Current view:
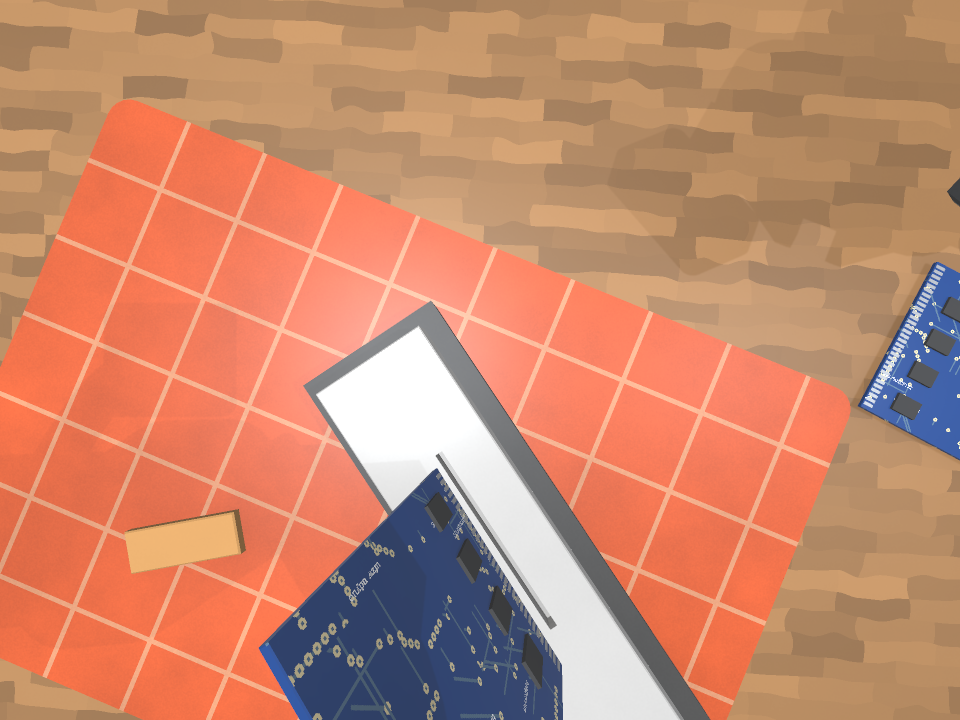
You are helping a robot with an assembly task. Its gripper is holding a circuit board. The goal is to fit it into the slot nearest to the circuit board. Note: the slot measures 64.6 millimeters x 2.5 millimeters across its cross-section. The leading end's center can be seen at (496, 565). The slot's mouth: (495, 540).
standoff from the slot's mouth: 11.8 mm
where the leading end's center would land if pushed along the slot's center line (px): (494, 546)
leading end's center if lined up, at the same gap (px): (497, 558)
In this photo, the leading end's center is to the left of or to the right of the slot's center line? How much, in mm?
0.5 mm left
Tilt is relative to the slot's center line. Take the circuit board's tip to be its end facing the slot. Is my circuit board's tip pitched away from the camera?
No.
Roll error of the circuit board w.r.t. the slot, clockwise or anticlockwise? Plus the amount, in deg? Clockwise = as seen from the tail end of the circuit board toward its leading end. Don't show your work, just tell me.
0°
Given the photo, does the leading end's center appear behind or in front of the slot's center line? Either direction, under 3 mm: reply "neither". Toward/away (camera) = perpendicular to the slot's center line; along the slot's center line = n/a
neither
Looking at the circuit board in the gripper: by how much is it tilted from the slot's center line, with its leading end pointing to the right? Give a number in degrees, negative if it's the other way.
10
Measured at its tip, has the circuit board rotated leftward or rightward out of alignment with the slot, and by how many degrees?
Rightward, 10°
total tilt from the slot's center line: 11°
